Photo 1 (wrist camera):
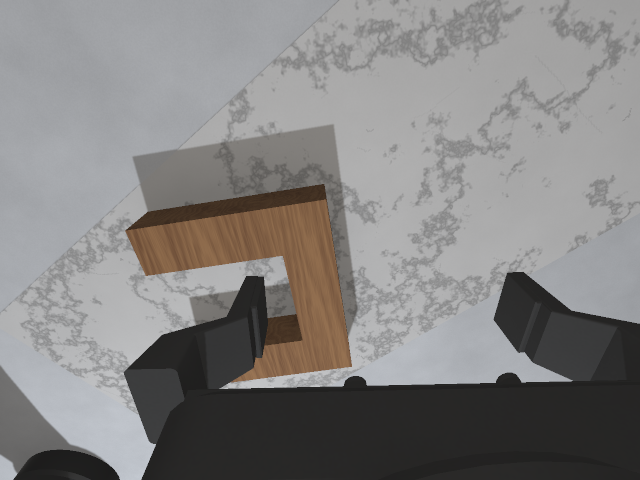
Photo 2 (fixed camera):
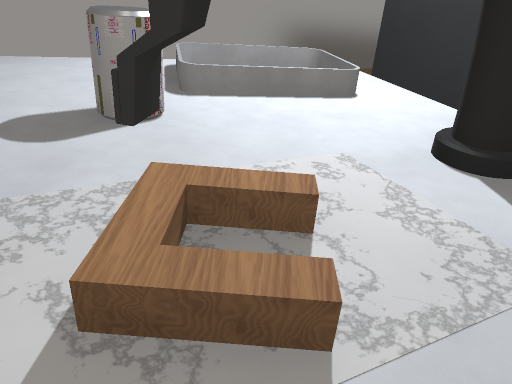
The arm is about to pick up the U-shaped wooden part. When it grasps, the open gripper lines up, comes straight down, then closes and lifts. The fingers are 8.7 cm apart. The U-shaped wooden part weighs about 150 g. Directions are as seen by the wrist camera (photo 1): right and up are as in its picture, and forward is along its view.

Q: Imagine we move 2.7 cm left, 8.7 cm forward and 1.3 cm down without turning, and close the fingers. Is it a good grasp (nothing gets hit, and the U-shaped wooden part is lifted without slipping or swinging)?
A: Yes

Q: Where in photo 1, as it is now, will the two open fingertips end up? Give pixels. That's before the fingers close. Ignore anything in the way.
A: [246, 296] and [383, 294]

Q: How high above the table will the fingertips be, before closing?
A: 2.5 cm

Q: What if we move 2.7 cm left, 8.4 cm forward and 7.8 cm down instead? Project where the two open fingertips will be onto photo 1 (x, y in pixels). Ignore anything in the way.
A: [244, 401] and [383, 398]

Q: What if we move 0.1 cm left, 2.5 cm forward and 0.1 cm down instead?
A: [272, 293] and [466, 290]
